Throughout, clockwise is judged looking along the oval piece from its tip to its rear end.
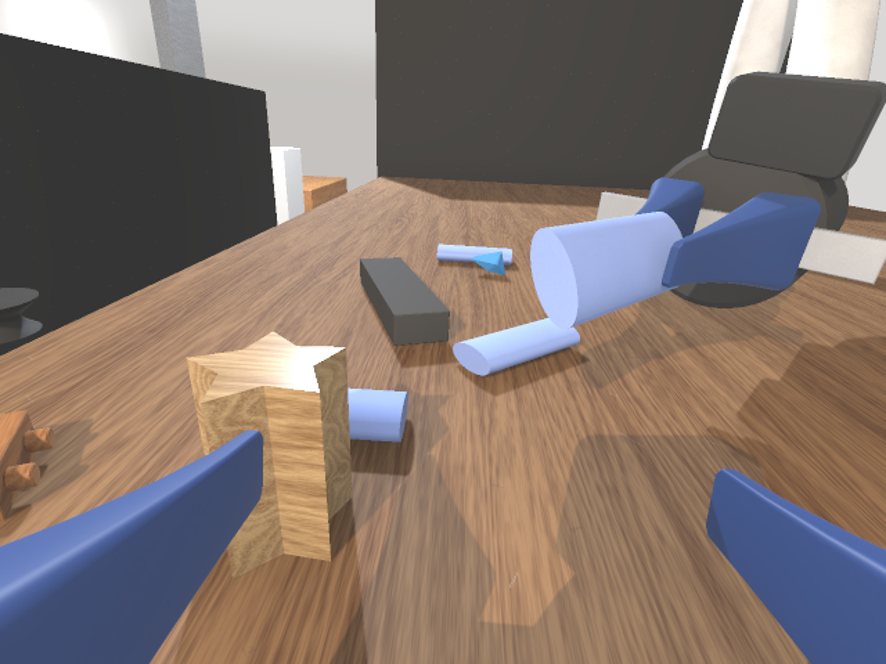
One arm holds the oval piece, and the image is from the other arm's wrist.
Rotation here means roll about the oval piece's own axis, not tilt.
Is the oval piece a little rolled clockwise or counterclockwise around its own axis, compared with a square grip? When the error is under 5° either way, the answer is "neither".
Counterclockwise
